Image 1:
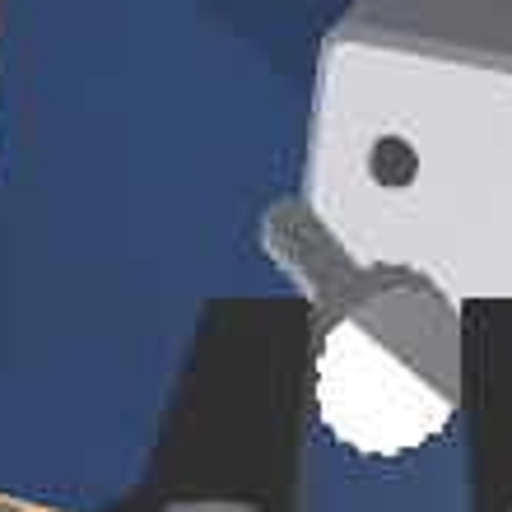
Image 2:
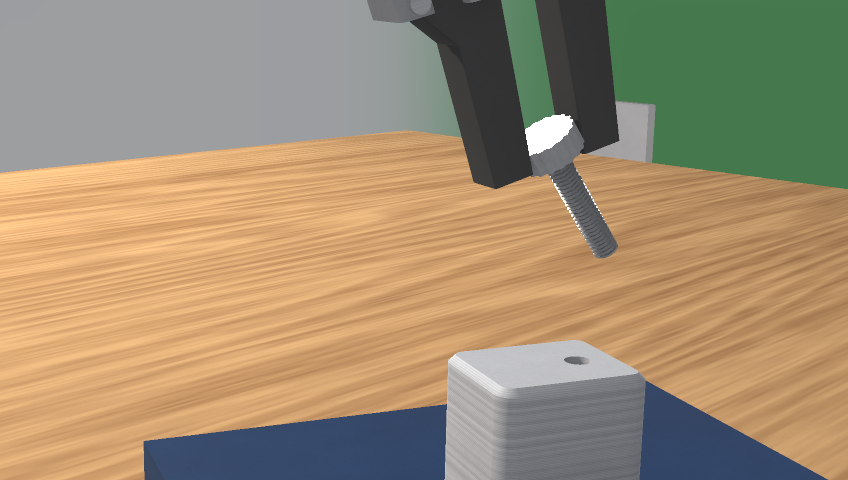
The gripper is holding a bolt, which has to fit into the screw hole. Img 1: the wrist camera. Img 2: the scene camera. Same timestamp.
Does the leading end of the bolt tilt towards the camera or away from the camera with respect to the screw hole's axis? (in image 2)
Away
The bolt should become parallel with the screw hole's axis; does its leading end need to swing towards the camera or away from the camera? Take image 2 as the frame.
Towards
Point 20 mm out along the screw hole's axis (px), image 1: (342, 232)
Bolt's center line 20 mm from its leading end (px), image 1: (348, 307)
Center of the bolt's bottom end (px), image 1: (286, 223)
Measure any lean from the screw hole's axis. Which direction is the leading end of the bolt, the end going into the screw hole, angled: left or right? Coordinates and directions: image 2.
right
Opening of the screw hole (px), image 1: (392, 162)
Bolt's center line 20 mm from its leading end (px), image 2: (567, 181)
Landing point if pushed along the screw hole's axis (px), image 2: (600, 361)
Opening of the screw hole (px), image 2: (577, 360)
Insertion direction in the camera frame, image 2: [-0.02, 0.98, 0.21]
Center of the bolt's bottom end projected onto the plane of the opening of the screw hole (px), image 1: (357, 134)
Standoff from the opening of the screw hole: 25.8 mm
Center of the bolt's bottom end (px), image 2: (606, 250)
